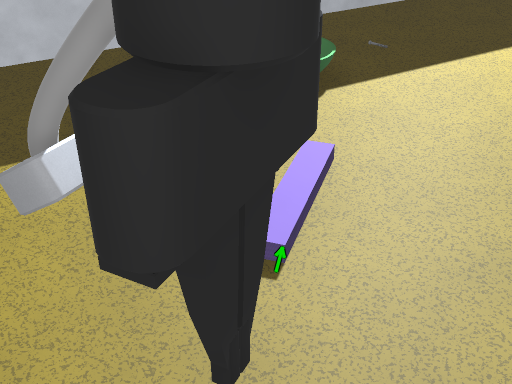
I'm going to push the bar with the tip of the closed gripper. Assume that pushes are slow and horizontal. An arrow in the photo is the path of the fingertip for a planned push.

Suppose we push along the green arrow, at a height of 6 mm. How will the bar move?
It slides along with almost no turn.
